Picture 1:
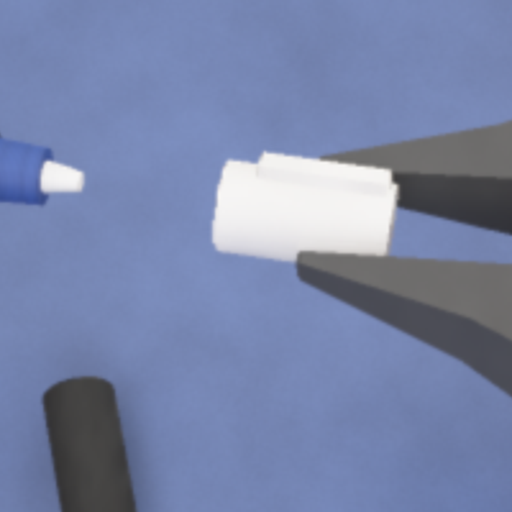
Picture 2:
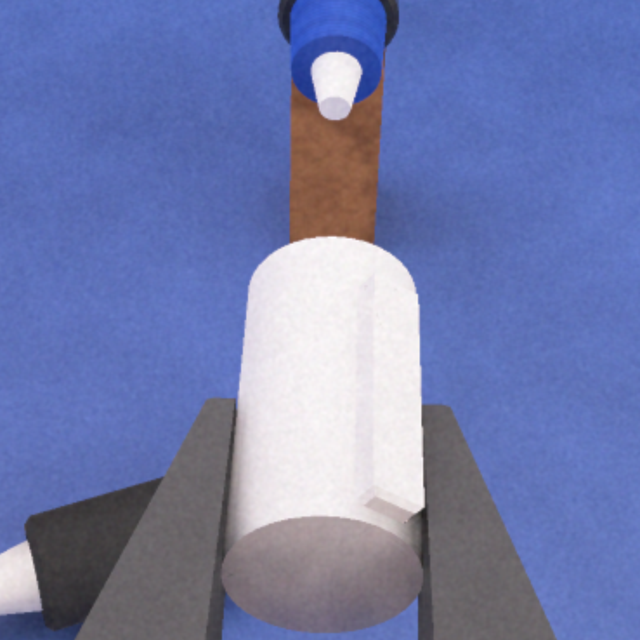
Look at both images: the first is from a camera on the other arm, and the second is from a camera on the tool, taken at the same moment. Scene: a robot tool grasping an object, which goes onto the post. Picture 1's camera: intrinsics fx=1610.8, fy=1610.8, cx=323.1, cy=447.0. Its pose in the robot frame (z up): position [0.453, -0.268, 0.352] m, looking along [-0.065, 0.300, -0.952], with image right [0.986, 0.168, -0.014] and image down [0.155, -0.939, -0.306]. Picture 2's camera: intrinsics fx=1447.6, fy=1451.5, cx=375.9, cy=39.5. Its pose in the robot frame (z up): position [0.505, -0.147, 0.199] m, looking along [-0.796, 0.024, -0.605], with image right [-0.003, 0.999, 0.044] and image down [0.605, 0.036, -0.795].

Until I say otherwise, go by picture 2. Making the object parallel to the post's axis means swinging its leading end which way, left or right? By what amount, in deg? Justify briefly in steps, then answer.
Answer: Leading end at (332, 294)
20 mm back along its center line: (326, 472)
If it were straight, that would be at (325, 473)
The difference has a component of 0.1 px right
At about 11.94 px/mm, that's 0.1 / 11.94 = 0.0 mm
Its back end leans asin(0.0 / 20) = 0° that way
So: 0°
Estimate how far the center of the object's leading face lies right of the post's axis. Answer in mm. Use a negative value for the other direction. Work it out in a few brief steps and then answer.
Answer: Leading end at (332, 294), post at (334, 108)
Gap along the axis ≈ 25.0 mm
Pushed straight on, it lands at (338, 122)
Its miss has a component of 4.3 px right
Scale that way ≈ 9.25 px/mm
Offset = 4.3 / 9.25 = 0.5 mm
So: 0.5
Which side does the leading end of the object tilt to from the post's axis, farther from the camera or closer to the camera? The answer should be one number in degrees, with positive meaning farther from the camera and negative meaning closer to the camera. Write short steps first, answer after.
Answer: Leading end at (332, 294)
20 mm back along its center line: (326, 472)
If it were straight, that would be at (325, 473)
The difference has a component of 1.1 px closer to the camera
At about 7.37 px/mm, that's 1.1 / 7.37 = 0.1 mm
Its back end leans asin(0.1 / 20) = 0° that way
So: 0
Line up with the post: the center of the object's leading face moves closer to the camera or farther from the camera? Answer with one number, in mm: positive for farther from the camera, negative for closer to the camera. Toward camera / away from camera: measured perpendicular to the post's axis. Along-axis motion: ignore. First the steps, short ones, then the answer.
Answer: Picture 2: leading end at (332, 294), post at (334, 108)
Picture 1: leading end at (222, 205), post at (80, 182)
Let g be the gap along the axis, d the offset away from picture 2's camera, and s the offset to the right in picture 2
s ≈ 0.5 mm
In picture 2 it looks 17.6 mm out along the axis: 0.64 g + 0.77 d = 17.6
In picture 1 it looks 24.8 mm out along the axis: 0.97 g + 0.21 d + 0.1 s = 24.8
Solving: g = 25.1 mm, d = 2.0 mm
So: -2.0
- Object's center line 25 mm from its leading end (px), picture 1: (363, 226)
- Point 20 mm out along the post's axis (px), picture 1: (193, 198)
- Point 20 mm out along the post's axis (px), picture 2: (329, 241)
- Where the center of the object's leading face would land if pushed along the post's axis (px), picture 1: (83, 185)
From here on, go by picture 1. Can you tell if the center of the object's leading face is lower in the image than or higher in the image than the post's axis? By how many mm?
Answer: Lower, 0.4 mm
